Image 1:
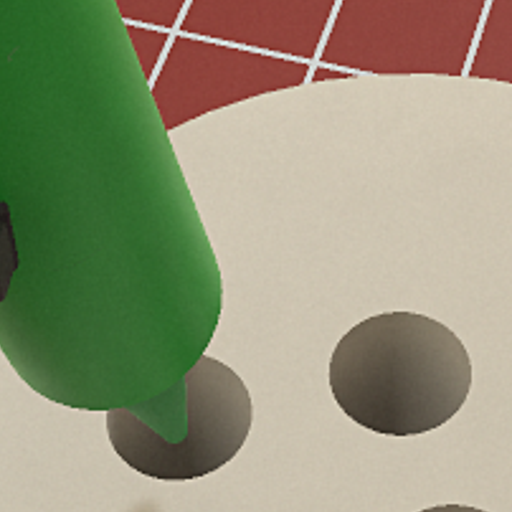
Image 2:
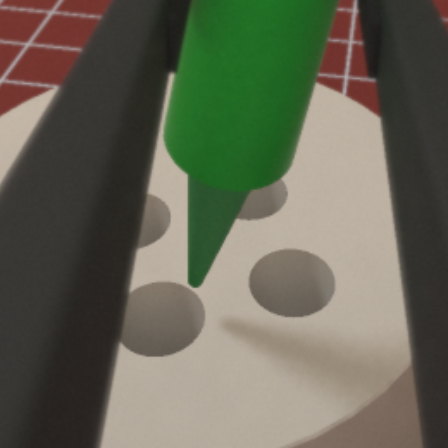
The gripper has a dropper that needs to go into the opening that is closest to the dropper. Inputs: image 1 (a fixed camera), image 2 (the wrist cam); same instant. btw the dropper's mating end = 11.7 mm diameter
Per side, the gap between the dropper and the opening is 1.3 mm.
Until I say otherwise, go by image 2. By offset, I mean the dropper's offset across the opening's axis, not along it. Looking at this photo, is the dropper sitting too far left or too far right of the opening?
It's sitting too far right.

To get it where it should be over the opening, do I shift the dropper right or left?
left

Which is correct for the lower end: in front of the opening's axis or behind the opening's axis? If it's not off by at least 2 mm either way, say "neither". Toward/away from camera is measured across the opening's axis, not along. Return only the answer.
neither

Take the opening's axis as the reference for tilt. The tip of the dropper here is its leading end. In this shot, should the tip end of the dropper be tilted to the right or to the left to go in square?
It should be tilted to the right.

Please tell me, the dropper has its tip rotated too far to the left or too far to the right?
Too far to the left.

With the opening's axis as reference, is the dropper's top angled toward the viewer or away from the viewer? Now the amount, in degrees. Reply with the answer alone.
6.5° toward
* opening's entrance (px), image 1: (179, 415)
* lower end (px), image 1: (175, 431)
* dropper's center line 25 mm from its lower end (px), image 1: (121, 324)
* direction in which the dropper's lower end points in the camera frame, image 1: [0.09, 0.55, 0.83]
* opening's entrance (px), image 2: (159, 317)
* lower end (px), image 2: (195, 281)
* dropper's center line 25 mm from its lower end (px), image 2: (224, 162)
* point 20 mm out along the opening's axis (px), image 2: (156, 215)
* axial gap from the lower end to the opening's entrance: 6.5 mm
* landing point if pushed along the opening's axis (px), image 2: (195, 312)
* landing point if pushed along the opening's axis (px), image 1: (179, 466)

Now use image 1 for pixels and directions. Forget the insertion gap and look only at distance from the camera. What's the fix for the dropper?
Move it away from the camera.
